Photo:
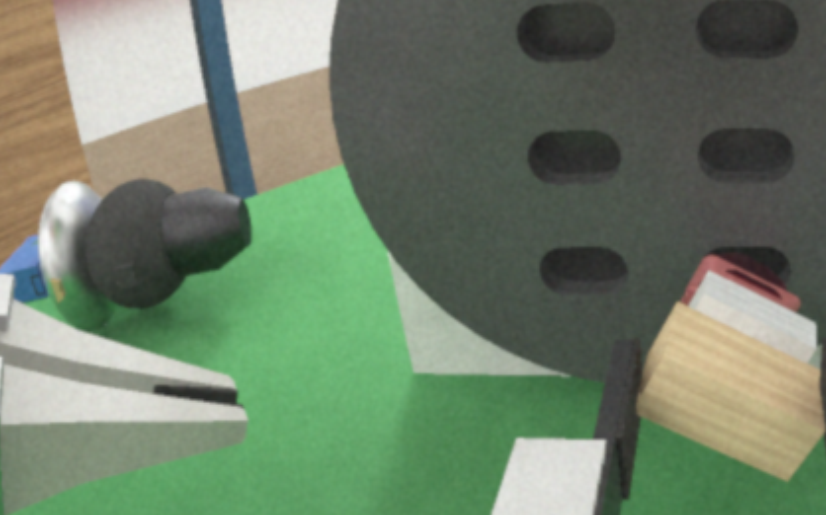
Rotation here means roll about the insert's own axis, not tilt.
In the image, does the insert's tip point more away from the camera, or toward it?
away

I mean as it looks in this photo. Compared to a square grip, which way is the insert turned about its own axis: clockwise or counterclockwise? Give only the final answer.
clockwise

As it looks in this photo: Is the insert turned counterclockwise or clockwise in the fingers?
clockwise
